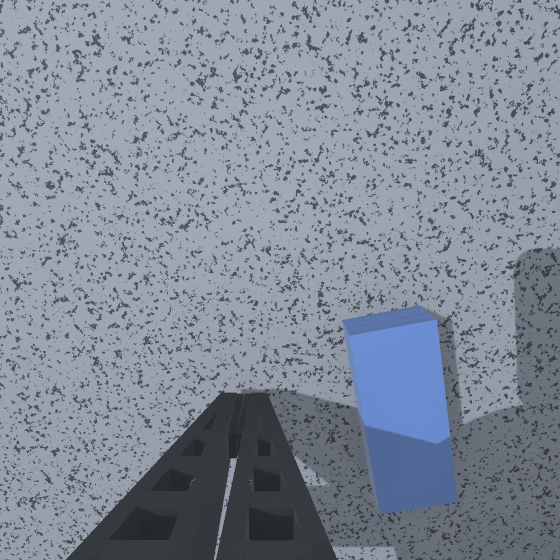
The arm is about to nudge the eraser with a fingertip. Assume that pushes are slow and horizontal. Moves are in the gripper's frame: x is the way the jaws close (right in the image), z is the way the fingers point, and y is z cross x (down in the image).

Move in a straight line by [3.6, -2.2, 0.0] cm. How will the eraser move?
It slides, and turns clockwise by about 30° (seen from above).
